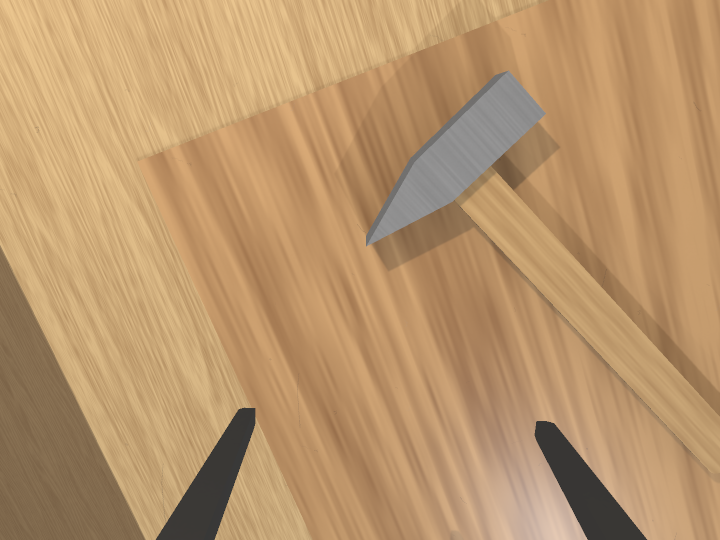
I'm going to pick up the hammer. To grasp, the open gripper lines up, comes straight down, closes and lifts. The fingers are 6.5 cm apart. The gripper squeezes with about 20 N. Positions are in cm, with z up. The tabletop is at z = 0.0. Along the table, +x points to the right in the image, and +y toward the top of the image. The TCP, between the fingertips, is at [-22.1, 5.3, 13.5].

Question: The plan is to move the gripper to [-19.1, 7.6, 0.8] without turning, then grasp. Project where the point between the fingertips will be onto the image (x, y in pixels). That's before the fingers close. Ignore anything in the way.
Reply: [450, 223]

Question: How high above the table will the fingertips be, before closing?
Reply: 0.8 cm

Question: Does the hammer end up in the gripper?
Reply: No

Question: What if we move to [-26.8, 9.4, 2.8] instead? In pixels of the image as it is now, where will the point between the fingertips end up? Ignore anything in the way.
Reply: [265, 188]

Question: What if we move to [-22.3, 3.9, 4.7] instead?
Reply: [379, 337]

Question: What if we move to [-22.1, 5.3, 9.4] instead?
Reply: [388, 352]

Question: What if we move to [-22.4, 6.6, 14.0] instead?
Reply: [383, 379]
